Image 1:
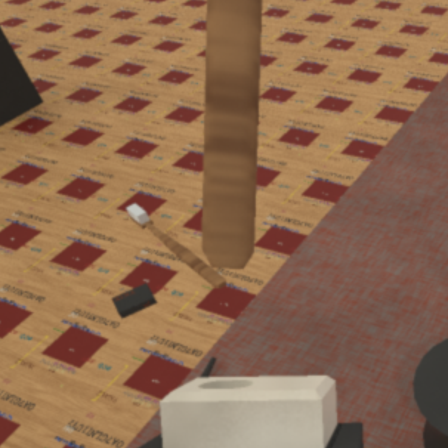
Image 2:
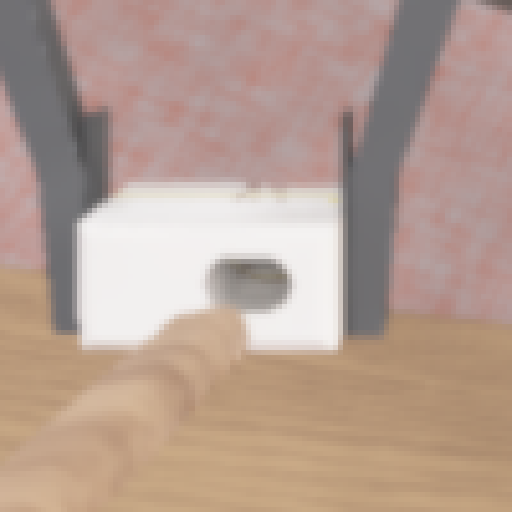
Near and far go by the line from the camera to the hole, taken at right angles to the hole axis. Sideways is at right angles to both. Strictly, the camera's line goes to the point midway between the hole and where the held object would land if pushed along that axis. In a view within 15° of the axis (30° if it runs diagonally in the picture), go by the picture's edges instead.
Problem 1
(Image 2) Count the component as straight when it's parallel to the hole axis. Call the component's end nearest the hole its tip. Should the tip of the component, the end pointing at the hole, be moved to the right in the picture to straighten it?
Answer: No
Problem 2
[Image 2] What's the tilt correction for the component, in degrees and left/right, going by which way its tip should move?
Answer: 5° left
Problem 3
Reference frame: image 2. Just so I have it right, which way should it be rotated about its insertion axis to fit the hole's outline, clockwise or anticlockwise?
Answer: Clockwise
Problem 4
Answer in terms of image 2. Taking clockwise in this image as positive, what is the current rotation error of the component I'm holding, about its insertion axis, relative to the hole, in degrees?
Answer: -14°
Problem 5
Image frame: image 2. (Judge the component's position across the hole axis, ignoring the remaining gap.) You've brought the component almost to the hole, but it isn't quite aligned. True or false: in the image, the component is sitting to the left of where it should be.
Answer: True
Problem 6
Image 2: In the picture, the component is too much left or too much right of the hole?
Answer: Too much left
